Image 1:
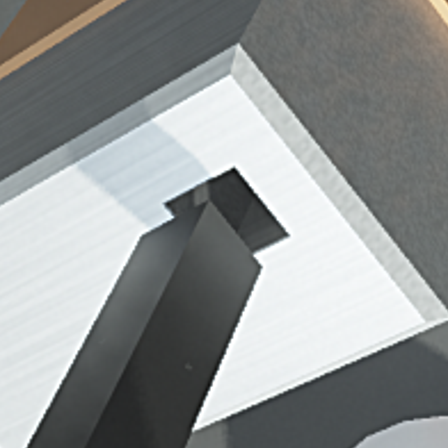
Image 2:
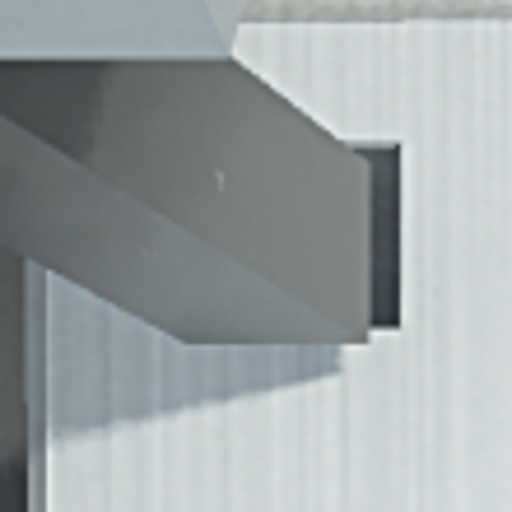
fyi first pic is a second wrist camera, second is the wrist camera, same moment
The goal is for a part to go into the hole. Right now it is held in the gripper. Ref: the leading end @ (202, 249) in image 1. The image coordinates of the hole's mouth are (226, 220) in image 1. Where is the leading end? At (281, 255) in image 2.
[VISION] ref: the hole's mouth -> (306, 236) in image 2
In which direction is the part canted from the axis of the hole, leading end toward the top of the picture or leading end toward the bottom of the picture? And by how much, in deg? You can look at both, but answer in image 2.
0°

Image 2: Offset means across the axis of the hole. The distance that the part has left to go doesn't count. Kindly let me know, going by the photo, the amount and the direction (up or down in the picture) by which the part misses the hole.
Down, 1.8 mm

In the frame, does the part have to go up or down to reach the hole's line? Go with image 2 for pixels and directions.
It has to go up in the frame.
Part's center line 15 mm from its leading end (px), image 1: (155, 345)
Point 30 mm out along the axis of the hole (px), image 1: (130, 420)
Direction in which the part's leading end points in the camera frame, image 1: [0.29, -0.53, 0.80]
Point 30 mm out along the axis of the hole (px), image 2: (38, 53)
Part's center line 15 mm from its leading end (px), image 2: (154, 173)
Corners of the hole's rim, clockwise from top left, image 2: (214, 145), (397, 144), (398, 326), (215, 328)
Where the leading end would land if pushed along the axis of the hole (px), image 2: (308, 273)
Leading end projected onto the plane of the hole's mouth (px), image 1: (213, 227)

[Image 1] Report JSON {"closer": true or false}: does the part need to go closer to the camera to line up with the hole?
{"closer": true}

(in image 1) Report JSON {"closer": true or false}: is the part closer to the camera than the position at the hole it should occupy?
{"closer": false}
